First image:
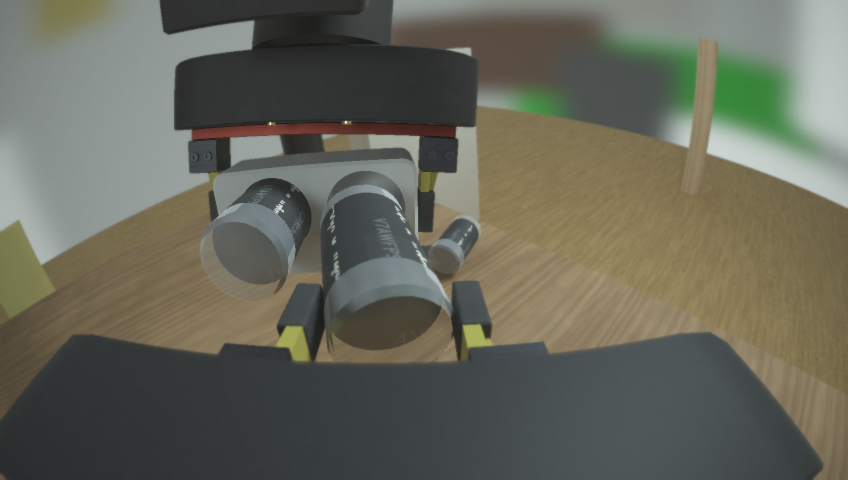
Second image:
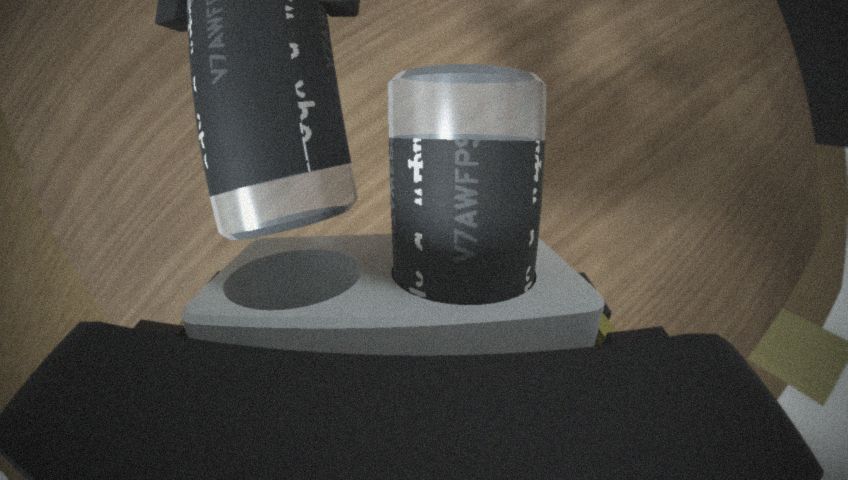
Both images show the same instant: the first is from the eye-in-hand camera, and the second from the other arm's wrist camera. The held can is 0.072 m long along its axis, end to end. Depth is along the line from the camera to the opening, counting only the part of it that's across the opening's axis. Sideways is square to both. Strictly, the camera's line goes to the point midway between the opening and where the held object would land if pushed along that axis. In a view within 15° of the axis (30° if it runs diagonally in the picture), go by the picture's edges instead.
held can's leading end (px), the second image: (289, 221)
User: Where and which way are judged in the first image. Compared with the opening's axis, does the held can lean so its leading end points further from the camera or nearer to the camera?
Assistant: nearer
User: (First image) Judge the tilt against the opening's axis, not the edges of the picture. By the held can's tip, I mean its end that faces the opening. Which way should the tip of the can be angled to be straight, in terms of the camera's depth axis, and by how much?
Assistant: Away from the camera, 4°
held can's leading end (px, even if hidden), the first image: (361, 222)
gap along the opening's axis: 14 mm
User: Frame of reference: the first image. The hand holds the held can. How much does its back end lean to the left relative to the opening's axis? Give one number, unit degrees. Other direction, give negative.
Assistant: -10
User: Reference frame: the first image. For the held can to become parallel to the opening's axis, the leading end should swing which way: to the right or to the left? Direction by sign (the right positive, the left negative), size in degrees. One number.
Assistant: 10
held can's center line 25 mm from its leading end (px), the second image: (270, 122)
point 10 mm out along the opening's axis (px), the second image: (286, 238)
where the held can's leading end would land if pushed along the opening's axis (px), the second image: (297, 273)
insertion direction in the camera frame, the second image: [0.01, 0.95, 0.32]
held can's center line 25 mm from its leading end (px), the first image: (369, 252)
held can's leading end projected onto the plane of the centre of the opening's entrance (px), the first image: (363, 210)
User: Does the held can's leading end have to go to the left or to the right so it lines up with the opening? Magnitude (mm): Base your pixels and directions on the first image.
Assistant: 1 mm right
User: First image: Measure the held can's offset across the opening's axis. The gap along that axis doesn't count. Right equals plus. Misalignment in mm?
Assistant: -1 mm
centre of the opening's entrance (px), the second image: (291, 274)
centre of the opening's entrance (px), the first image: (365, 209)
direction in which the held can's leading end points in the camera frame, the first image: [-0.27, -0.49, 0.83]
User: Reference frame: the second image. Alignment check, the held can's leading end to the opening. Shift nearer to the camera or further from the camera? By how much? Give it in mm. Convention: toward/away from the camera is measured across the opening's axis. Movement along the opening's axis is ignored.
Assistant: 0 mm
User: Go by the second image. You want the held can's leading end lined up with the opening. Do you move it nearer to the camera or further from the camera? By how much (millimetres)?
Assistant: 0 mm
